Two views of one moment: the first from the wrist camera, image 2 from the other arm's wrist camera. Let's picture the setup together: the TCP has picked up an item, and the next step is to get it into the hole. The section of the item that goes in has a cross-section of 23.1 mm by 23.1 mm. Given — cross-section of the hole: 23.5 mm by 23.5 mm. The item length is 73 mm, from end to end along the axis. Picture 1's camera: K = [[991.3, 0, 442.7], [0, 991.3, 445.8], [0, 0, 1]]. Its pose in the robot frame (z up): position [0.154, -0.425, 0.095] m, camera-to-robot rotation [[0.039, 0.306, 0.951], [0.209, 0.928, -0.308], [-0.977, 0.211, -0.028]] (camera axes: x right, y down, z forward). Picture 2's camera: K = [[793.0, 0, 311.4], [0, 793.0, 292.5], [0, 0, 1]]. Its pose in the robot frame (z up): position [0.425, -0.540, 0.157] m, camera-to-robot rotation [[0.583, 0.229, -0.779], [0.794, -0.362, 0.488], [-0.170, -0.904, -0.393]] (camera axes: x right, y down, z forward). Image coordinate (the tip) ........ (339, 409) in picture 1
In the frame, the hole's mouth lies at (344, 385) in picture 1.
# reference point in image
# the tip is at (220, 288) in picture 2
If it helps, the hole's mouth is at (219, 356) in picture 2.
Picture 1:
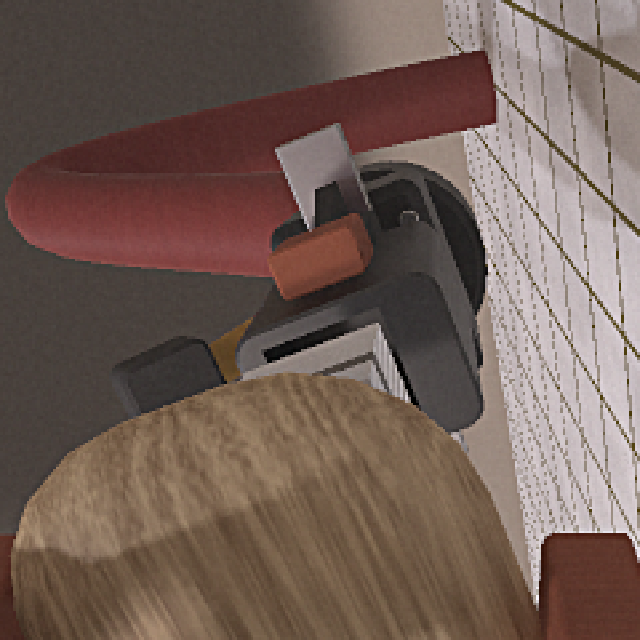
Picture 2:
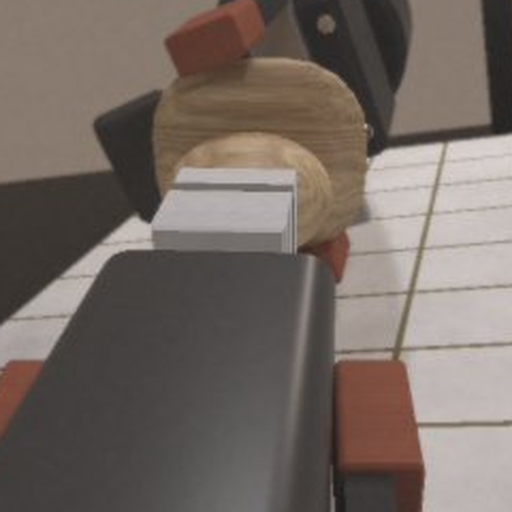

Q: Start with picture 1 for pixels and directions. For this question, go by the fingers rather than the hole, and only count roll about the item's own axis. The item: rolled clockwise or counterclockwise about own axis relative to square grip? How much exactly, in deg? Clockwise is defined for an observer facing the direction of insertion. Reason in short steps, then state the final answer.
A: Across its tip, its midline runs from (278, 431) to (401, 386)
Square in the fingers, that would run from (272, 409) to (406, 408)
So it's rolled about 21° counterclockwise
=> 21° counterclockwise
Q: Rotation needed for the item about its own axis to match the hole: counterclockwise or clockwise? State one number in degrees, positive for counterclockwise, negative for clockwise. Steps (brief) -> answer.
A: Across its tip, its midline runs from (278, 431) to (401, 386)
Matched to the hole, that would run from (278, 431) to (401, 386)
So it's rolled about 0°
=> 0
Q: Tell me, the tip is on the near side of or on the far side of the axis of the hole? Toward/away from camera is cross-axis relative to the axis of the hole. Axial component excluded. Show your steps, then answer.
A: Picture 1: tip at (339, 409), hole at (344, 385)
Picture 2: tip at (220, 288), hole at (219, 356)
Let g be the gap along the axis, d the offset away from picture 1's camera, and s the offset to the right in picture 1
s ≈ 0.1 mm
In picture 1 it looks 4.0 mm out along the axis: 0.33 g + 0.94 d = 4.0
In picture 2 it looks 11.5 mm out along the axis: 0.57 g + 0.64 d - 0.52 s = 11.5
Solving: g = 25.6 mm, d = -4.7 mm
=> near side
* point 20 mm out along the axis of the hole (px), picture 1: (335, 423)
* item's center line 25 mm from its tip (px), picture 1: (325, 469)
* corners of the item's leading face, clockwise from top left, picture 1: (250, 372), (376, 325), (426, 444), (305, 487)
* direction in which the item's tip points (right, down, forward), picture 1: [-0.02, -0.38, 0.93]
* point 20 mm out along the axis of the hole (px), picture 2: (237, 289)
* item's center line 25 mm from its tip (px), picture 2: (238, 229)
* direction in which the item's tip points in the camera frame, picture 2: [-0.05, 0.49, -0.87]
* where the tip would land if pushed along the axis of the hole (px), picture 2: (195, 370)
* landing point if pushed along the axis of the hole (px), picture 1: (350, 362)
